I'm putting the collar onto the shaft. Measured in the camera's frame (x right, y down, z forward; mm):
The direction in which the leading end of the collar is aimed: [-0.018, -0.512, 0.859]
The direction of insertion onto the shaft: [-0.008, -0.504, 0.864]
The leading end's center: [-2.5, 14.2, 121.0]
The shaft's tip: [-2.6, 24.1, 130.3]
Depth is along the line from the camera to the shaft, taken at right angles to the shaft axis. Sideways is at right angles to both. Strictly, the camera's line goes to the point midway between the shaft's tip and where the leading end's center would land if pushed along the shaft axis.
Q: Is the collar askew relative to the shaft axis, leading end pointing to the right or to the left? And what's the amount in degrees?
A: Left, 0.5°
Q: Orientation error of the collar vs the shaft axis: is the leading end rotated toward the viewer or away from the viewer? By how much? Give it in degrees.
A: Toward, 0.5°
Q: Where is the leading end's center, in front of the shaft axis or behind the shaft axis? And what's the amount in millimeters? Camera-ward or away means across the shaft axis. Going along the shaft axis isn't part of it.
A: In front, 13 mm
